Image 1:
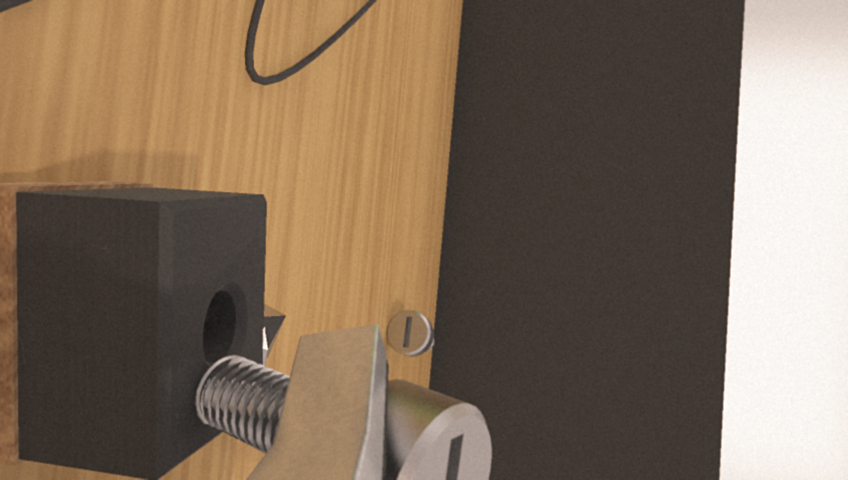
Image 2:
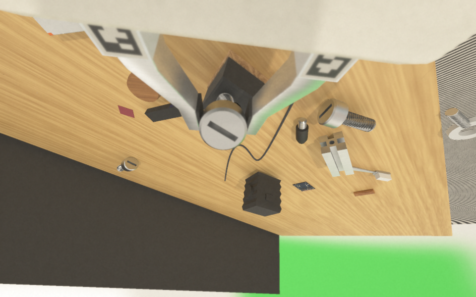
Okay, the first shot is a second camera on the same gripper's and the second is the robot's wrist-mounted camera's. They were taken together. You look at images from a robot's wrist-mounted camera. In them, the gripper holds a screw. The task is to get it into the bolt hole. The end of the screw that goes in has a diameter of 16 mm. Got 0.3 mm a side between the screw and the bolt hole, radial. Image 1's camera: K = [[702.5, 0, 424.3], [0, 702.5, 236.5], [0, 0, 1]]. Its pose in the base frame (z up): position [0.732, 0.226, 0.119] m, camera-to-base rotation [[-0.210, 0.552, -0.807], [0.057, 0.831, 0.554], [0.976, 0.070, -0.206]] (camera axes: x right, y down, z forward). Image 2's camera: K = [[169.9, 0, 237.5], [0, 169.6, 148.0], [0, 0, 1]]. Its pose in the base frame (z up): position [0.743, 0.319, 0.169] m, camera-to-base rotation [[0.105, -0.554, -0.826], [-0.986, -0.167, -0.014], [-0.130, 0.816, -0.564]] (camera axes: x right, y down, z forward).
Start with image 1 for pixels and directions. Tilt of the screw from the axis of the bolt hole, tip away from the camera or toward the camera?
away
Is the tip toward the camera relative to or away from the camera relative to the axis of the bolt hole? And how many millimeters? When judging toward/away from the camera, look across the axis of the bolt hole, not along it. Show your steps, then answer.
Image 1: tip at x=223, y=389, bolt hole at x=226, y=327
Image 2: tip at x=225, y=101, bolt hole at x=232, y=109
Let g be the gap along the axis, d the offset away from image 1's camera, and s the offset downward in image 1
s ≈ 13.2 mm
In image 1 it looks 1.3 mm out along the axis: 0.89 g + 0.45 d - 0.02 s = 1.3
In image 2 it looks -8.1 mm across the axis (right is positive): -0.66 d - 0.75 s = -8.1
Solving: g = 3.1 mm, d = -2.7 mm
=> toward, 2.7 mm
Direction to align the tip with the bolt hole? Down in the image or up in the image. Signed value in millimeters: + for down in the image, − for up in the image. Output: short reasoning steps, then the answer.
Tip at x=223, y=389, bolt hole at x=226, y=327
Gap along the axis ≈ 3.1 mm
Pushed straight in, it lands at x=210, y=387
Its miss has a component of 61.1 px down in the image
Scale that way ≈ 4.62 px/mm
Offset = 61.1 / 4.62 = 13.2 mm
=> -13.2
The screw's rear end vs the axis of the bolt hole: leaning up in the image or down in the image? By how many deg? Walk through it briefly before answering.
Tip at x=223, y=389
50 mm back along its center line: x=406, y=474
If it were straight, that would be at x=451, y=417
The difference has a component of 53.7 px down in the image
At about 5.49 px/mm, that's 53.7 / 5.49 = 9.8 mm
Its rear end leans asin(9.8 / 50) = 11° that way, so its tip points up in the image
=> down, 11°
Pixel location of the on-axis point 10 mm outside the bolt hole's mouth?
x=268, y=332
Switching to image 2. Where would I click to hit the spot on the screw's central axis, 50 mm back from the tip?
x=223, y=125
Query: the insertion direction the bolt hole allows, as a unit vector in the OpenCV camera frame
[0.13, -0.82, 0.56]
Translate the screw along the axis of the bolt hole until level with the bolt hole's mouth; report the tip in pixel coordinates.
x=225, y=99
